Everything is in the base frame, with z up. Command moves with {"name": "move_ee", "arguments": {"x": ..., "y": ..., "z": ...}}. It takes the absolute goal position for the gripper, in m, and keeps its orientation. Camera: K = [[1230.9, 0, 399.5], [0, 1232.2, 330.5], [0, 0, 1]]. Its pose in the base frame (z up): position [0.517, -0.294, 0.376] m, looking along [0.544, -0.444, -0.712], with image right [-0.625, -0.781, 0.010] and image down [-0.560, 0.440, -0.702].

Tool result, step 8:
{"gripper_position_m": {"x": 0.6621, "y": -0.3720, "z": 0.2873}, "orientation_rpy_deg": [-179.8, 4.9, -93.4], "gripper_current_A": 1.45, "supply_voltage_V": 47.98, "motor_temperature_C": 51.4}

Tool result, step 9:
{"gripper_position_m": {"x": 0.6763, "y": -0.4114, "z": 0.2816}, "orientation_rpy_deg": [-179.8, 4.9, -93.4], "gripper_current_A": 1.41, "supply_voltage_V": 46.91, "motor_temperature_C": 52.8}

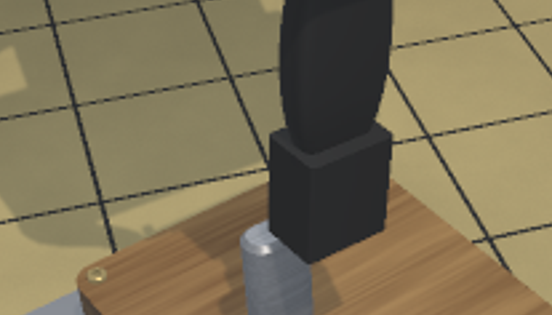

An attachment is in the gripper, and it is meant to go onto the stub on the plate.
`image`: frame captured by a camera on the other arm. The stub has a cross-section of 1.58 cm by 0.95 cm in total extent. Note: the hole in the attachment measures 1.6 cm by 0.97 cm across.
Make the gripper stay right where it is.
{"name": "move_ee", "arguments": {"x": 0.6763, "y": -0.4114, "z": 0.2816}}
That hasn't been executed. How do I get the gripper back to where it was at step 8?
{"name": "move_ee", "arguments": {"x": 0.6621, "y": -0.3720, "z": 0.2873}}
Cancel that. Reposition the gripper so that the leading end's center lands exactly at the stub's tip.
{"name": "move_ee", "arguments": {"x": 0.6873, "y": -0.4053, "z": 0.2777}}
